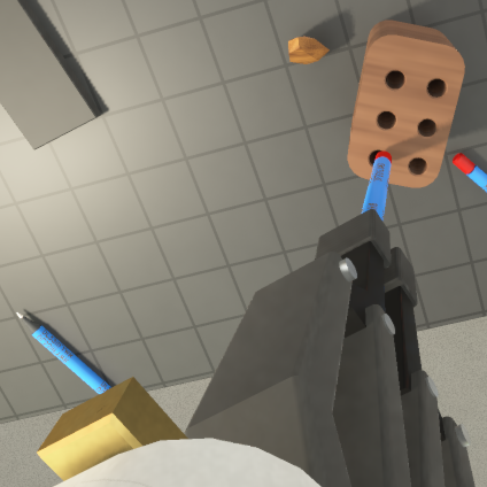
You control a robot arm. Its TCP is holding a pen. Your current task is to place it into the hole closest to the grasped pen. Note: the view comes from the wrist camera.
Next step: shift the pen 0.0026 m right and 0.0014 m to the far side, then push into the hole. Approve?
No. That move goes the wrong way. Tilt the pen's rear end 4° right and 5° to the far side, pivoting on its leading end. Move the pen 0.0026 m left and 0.0014 m to the far side. Then guide it straight in.

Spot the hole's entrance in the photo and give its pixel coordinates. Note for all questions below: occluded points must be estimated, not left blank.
(378, 159)

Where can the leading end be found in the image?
(383, 158)

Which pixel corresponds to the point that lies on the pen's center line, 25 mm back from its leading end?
(380, 172)

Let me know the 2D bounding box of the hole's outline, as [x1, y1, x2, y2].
[369, 150, 387, 167]

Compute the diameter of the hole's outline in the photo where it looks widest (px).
18

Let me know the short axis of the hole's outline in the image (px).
17

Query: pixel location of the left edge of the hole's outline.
(369, 159)

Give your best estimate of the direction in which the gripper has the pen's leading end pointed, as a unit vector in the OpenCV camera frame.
[0.08, -0.26, 0.96]

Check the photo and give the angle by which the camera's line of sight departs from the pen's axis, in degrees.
15

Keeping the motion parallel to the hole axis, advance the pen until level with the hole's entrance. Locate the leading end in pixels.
(383, 156)
